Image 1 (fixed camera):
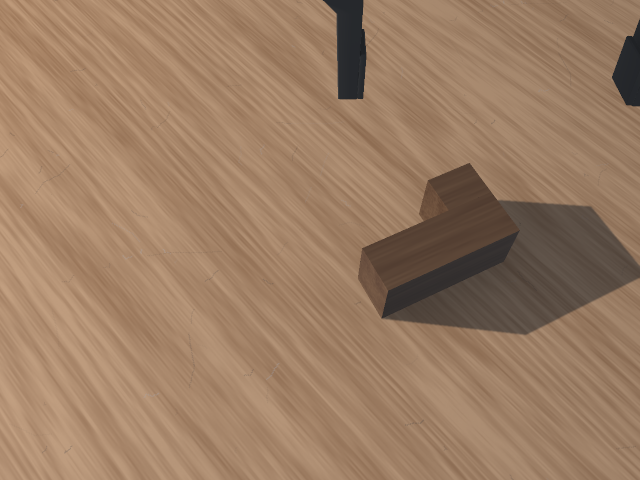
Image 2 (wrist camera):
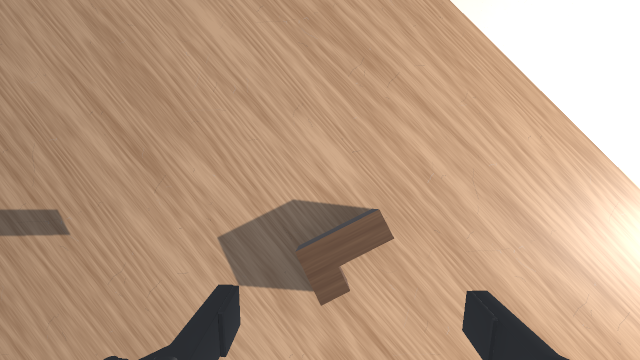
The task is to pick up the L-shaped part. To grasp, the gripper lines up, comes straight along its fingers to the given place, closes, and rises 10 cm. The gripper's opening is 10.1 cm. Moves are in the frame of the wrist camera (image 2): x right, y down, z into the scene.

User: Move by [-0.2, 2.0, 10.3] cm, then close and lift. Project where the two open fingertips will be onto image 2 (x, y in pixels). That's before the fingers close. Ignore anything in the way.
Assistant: [274, 271] and [395, 274]

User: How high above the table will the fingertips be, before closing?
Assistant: 2.4 cm

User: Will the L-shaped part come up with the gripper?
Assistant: Yes

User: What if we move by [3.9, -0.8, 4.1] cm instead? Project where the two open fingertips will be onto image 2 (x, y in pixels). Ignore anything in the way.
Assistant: [325, 260] and [493, 264]

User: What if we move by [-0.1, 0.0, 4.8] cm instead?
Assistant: [260, 269] and [421, 273]

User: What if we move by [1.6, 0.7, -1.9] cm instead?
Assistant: [266, 344] and [531, 351]

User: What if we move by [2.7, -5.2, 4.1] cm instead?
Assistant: [304, 187] and [472, 190]

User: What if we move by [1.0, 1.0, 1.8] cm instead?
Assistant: [268, 308] and [463, 313]

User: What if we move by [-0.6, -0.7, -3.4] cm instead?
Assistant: [190, 331] and [500, 339]
